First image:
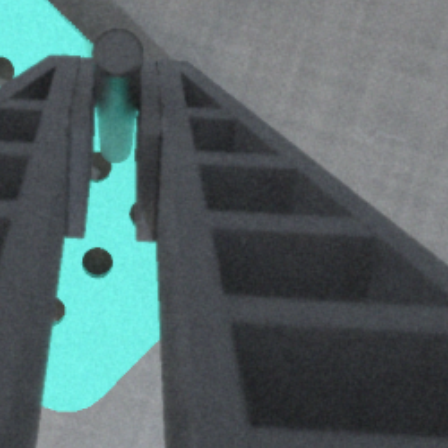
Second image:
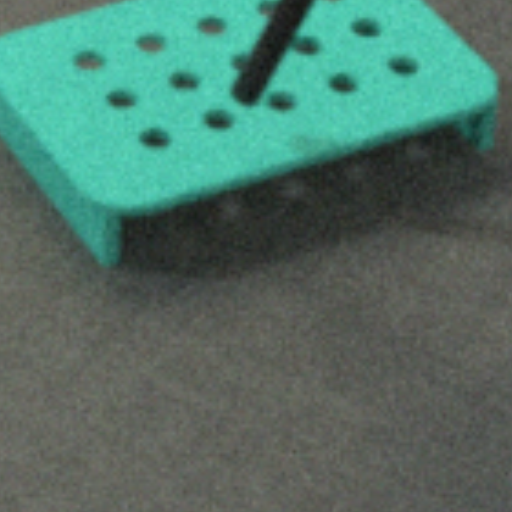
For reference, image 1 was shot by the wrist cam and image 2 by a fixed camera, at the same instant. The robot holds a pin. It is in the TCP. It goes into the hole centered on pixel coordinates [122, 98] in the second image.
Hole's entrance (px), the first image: (97, 262)
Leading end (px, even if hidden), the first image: (115, 147)
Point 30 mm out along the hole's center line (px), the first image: (91, 326)
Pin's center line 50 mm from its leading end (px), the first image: (117, 78)
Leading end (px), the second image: (243, 96)
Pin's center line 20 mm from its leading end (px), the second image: (285, 20)
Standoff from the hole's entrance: 9.3 mm
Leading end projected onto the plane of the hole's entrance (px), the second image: (241, 138)
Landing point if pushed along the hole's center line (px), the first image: (116, 138)

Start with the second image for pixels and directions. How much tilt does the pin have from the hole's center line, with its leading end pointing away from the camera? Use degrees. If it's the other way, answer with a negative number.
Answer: 7

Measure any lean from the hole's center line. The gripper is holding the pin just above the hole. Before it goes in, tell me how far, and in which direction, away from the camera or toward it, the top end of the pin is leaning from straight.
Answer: 7 degrees, toward the camera

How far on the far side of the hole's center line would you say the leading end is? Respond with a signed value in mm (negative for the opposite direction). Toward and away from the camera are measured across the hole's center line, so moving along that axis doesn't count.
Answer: -10.1

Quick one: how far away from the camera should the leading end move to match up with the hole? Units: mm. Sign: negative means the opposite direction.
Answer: 10.1

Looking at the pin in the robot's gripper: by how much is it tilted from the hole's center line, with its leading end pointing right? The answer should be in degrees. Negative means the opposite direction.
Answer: -20
